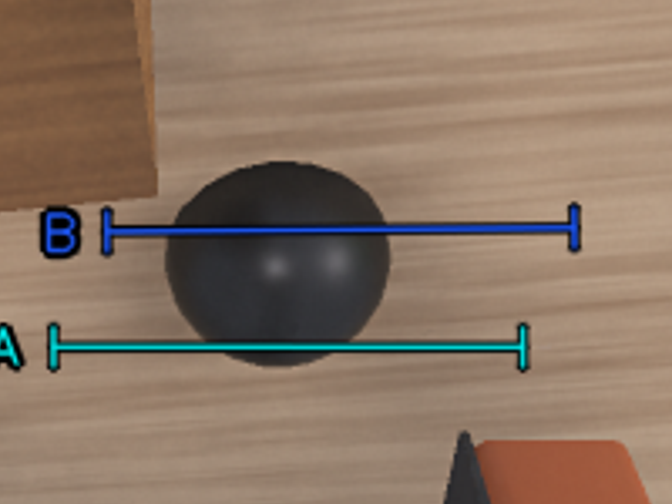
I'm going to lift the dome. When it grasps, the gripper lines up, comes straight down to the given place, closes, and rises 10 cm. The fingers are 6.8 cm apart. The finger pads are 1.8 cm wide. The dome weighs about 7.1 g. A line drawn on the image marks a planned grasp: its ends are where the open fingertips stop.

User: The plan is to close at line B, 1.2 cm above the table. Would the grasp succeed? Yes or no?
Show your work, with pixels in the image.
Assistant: Open fingertips: (107, 231) and (574, 227)
Way in: clear.
The fingers overlap it by 0.6 cm from their tips.
They meet a corner or a slope.
That's too steep for friction to hold.
Answer: No
